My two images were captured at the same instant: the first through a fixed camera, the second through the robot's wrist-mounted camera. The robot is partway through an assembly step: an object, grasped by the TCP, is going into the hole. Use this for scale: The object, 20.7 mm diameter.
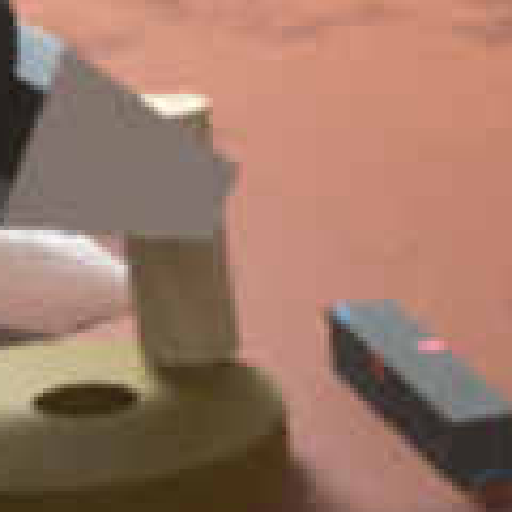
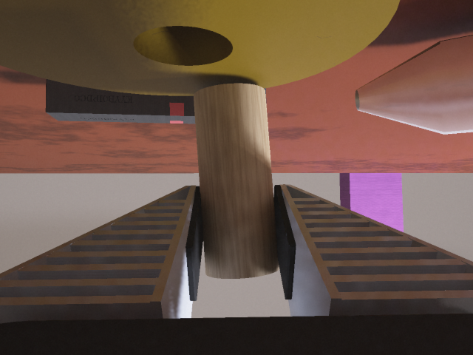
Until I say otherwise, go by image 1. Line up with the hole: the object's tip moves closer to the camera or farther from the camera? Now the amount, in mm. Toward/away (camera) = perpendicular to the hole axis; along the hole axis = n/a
19.0 mm closer
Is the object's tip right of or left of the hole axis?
right
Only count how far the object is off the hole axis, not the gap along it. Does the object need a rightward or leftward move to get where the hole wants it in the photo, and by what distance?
Leftward, 21.8 mm
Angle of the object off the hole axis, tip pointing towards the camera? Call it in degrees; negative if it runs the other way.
3
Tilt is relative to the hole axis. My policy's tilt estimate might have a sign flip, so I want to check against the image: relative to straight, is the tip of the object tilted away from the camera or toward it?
The tip is tilted toward the camera.
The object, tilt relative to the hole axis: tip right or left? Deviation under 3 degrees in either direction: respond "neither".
neither
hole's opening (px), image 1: [85, 399]
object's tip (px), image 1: [190, 350]
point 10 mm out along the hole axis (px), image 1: [79, 351]
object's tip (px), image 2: [229, 94]
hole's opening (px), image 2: [184, 48]
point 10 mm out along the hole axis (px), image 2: [184, 94]
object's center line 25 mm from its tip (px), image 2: [235, 181]
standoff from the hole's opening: 2.5 mm
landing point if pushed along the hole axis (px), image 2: [229, 86]
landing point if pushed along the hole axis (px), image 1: [191, 361]
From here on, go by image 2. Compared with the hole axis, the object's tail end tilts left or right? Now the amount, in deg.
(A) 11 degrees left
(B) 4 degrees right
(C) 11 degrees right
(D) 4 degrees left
B
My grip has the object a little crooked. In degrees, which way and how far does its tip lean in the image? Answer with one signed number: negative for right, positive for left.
4°
